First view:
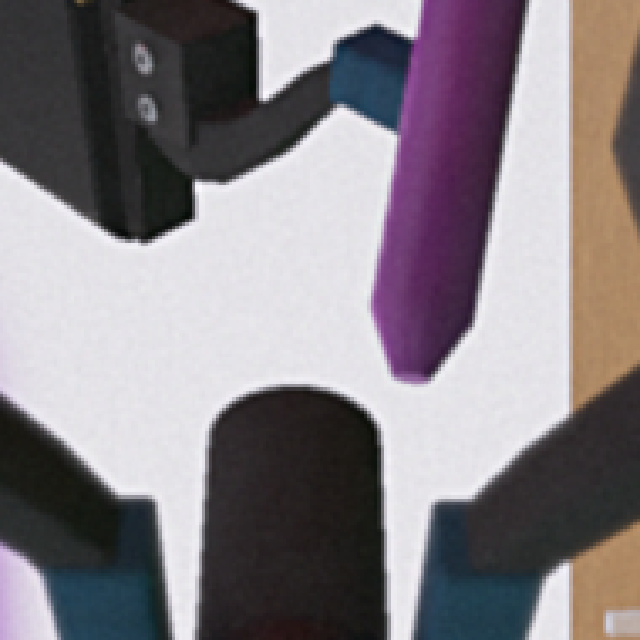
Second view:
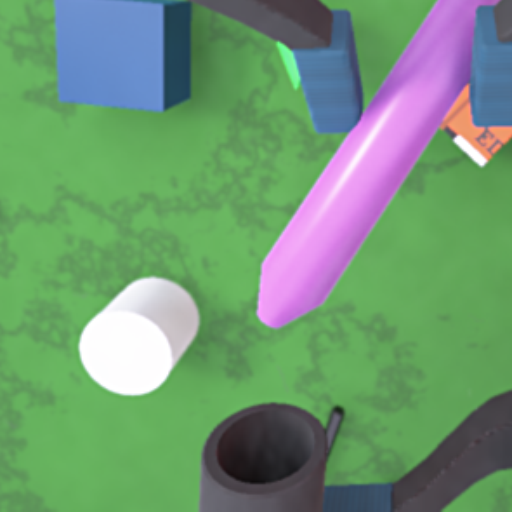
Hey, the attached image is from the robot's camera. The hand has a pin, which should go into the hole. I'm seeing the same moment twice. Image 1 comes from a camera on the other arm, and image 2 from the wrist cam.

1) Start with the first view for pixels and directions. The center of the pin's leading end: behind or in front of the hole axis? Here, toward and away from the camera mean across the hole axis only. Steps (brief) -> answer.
The first view: tip at (410, 379), hole at (294, 442)
The second view: tip at (269, 318), hole at (266, 444)
Let g be the gap along the axis, d the offset away from the first view's camera, and s the offset to the right in the first view
s ≈ 13.5 mm
In the first view it looks 7.7 mm out along the axis: 0.77 g - 0.64 d + 0.05 s = 7.7
In the second view it looks -0.9 mm across the axis (right is positive): -0.96 d + 0.26 s = -0.9
Solving: g = 12.9 mm, d = 4.6 mm
So: Behind
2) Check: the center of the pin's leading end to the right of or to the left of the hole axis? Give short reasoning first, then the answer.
Tip at (410, 379), hole at (294, 442)
Gap along the axis ≈ 13.1 mm
Pushed straight in, it lands at (415, 464)
Its miss has a component of 120.1 px to the right
Scale that way ≈ 8.87 px/mm
Offset = 120.1 / 8.87 = 13.5 mm
So: Right
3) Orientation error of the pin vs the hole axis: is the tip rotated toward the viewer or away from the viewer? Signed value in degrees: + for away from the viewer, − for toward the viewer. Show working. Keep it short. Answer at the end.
Tip at (410, 379)
30 mm back along its center line: (452, 138)
If it were straight, that would be at (400, 212)
The difference has a component of 92.1 px toward the viewer
At about 6.69 px/mm, that's 92.1 / 6.69 = 13.8 mm
Its tail end leans asin(13.8 / 30) = 27° that way, so its tip points away from the viewer
So: 27
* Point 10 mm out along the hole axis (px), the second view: (270, 387)
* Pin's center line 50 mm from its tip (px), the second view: (422, 87)
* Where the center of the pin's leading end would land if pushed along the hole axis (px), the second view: (265, 384)
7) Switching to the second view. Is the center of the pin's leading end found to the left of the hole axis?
Yes
